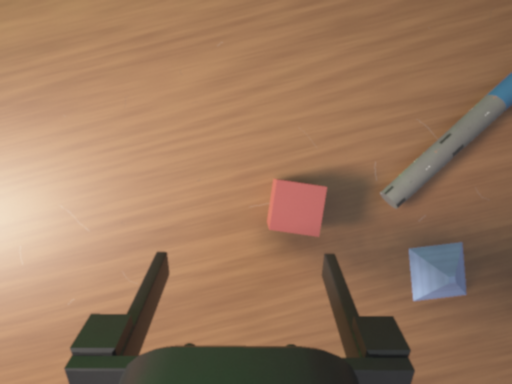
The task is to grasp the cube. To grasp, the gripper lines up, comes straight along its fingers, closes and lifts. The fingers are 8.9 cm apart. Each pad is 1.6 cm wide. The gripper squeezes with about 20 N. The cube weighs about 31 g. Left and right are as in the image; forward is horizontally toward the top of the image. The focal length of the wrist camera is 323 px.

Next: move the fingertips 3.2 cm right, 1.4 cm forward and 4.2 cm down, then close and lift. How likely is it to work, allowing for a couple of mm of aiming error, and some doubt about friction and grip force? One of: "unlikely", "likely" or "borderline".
likely
